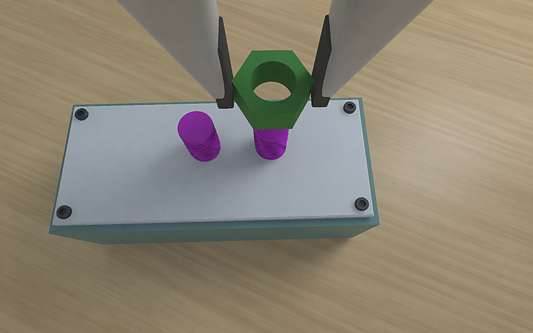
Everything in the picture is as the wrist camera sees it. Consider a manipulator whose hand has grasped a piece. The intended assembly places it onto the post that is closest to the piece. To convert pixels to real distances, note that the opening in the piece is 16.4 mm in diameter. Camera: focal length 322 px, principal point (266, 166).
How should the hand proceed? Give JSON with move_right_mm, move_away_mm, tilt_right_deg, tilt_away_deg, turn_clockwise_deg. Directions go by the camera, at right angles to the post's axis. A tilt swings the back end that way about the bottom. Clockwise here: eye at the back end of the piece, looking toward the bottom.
{"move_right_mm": 0.0, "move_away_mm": -4.1, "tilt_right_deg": -2, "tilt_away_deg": 2, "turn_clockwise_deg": 0}
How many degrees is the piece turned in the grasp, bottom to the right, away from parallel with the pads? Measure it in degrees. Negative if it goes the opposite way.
-2
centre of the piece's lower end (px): (271, 99)
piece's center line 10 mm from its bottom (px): (272, 86)
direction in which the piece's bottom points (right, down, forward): [-0.03, 0.30, 0.95]
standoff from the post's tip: 13.4 mm
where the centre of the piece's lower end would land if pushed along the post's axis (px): (271, 115)
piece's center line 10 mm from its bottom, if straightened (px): (272, 85)
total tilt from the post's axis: 2°
